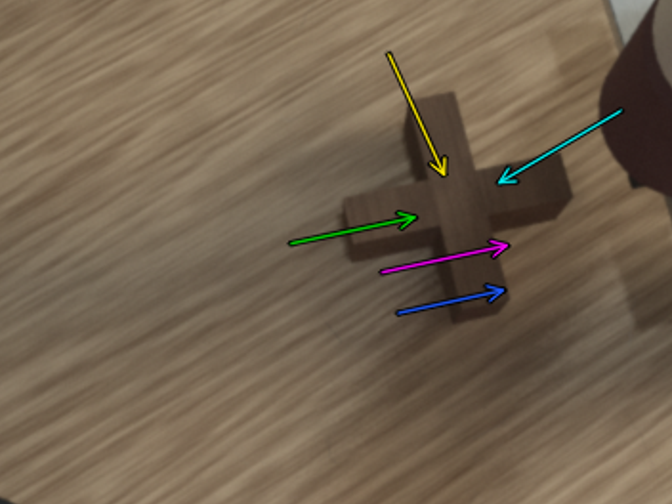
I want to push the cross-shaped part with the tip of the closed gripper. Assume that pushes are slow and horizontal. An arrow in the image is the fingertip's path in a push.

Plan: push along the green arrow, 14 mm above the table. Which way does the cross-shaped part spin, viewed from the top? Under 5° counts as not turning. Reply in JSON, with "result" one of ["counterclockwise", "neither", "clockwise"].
{"result": "neither"}
